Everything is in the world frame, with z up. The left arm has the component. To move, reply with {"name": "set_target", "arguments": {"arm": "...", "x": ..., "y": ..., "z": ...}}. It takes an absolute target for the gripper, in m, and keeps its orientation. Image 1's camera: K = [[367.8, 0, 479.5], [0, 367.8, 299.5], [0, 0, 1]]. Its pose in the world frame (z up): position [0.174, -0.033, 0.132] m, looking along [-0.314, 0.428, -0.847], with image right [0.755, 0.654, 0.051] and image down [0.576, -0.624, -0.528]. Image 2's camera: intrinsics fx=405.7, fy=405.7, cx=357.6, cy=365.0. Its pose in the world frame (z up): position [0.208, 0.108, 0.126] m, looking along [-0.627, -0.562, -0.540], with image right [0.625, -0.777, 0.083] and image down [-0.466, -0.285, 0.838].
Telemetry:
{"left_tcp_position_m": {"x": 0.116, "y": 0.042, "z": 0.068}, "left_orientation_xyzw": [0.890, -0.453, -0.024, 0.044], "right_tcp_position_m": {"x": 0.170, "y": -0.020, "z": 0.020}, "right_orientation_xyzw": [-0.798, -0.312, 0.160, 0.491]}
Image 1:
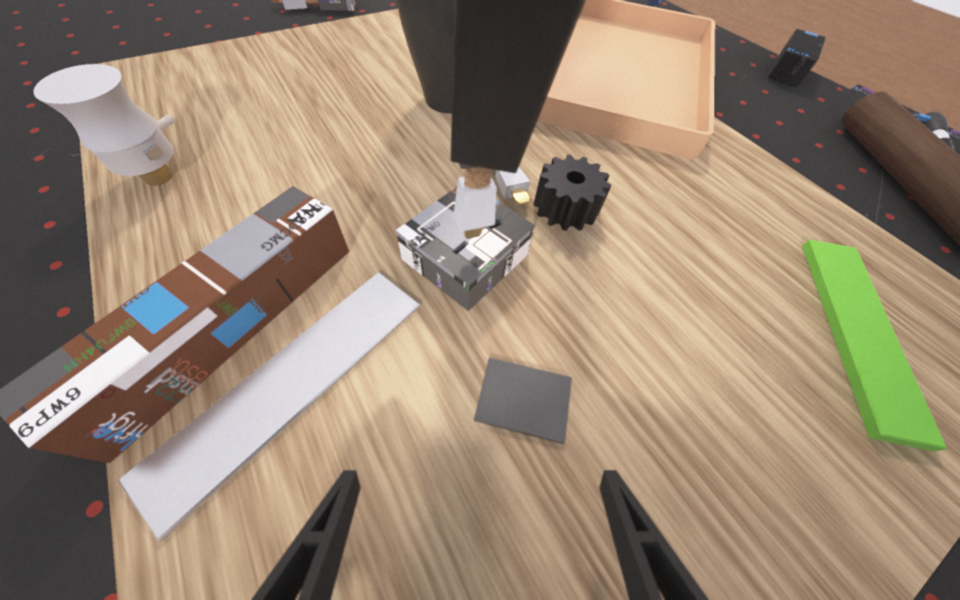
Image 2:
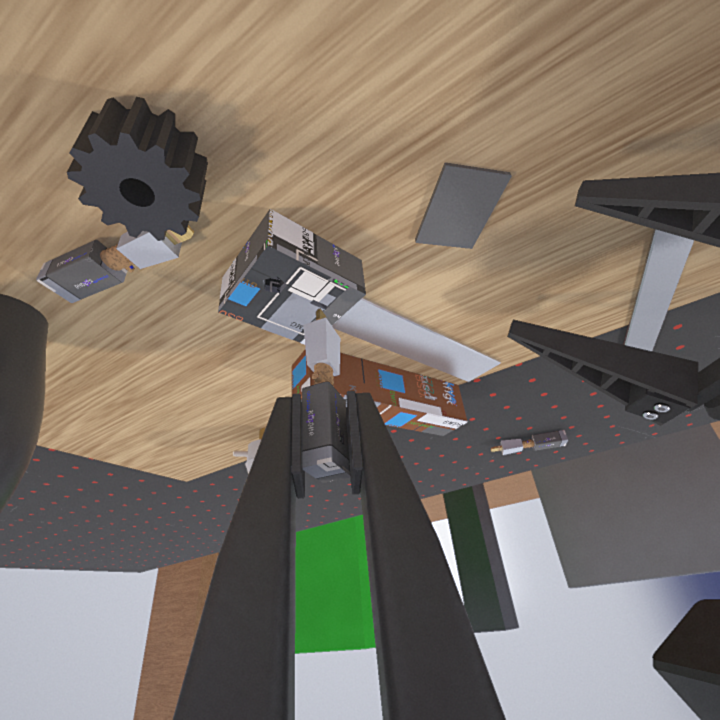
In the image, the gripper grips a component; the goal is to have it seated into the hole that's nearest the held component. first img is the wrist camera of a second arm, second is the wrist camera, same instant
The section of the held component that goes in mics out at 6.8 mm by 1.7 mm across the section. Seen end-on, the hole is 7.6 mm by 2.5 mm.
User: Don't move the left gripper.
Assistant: {"name": "set_target", "arguments": {"arm": "left", "x": 0.116, "y": 0.042, "z": 0.068}}
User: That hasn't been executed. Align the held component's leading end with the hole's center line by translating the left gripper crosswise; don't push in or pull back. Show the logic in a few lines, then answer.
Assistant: Now at {"x": 0.116, "y": 0.042, "z": 0.068}
Move by {"x": -0.004, "y": -0.002, "z": 0.000}
x: 0.116 - 0.004 = 0.112
y: 0.042 - 0.002 = 0.040
z: 0.068 + 0.000 = 0.068
So: {"name": "set_target", "arguments": {"arm": "left", "x": 0.112, "y": 0.040, "z": 0.068}}
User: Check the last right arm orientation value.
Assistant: [-0.798, -0.312, 0.160, 0.491]
